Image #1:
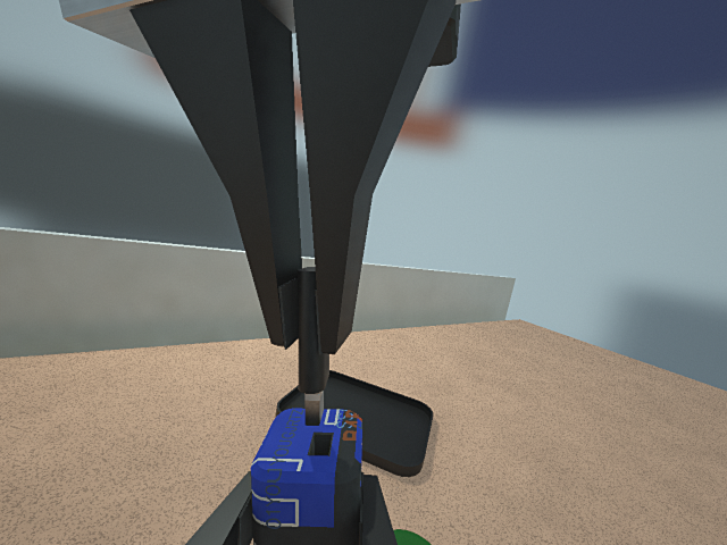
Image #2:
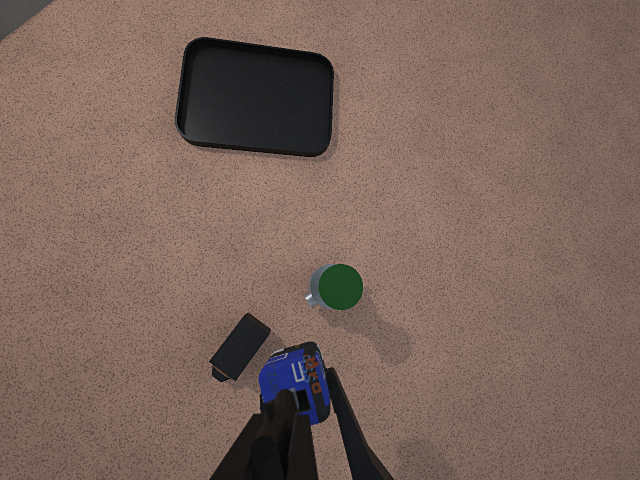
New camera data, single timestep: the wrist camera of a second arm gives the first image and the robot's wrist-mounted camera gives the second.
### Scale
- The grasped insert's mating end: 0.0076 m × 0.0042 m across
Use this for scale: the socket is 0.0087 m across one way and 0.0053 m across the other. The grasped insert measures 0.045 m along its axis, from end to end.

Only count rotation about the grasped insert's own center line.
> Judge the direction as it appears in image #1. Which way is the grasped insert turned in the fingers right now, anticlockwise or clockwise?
anticlockwise

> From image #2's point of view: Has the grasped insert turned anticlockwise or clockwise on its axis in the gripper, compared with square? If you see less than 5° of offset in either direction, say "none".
anticlockwise

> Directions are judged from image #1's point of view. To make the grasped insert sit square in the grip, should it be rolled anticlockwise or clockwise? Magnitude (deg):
16° clockwise
